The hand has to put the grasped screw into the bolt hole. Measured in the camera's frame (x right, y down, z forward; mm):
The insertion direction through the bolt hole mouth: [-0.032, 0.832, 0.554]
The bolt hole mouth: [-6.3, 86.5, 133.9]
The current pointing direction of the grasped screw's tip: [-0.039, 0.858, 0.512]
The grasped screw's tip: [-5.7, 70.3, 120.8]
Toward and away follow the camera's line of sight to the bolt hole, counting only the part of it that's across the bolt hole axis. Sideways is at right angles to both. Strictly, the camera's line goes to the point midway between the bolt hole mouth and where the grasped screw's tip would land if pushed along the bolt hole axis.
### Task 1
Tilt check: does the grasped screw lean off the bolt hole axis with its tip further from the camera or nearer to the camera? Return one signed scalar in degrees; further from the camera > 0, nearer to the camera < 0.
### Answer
-3

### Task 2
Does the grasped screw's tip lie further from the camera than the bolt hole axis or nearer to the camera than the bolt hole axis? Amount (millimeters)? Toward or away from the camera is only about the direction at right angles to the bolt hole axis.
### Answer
1.9 mm nearer

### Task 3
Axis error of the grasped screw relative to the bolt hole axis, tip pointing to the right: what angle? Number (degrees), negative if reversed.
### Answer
0
